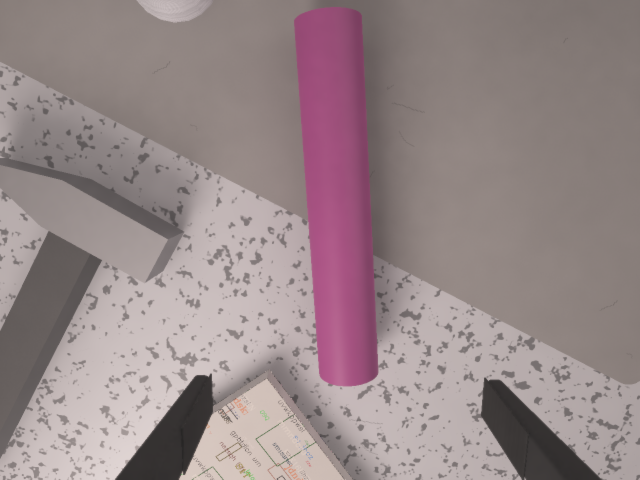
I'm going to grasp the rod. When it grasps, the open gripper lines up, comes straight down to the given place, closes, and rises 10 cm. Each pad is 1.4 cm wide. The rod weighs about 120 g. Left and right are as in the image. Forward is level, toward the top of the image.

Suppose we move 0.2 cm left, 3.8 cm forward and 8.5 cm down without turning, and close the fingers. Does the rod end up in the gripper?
Yes

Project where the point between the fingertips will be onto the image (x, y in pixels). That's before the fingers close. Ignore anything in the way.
(333, 241)

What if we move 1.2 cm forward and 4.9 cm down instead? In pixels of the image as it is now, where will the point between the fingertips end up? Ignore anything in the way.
(340, 312)

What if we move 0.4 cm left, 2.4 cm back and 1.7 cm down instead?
(333, 429)
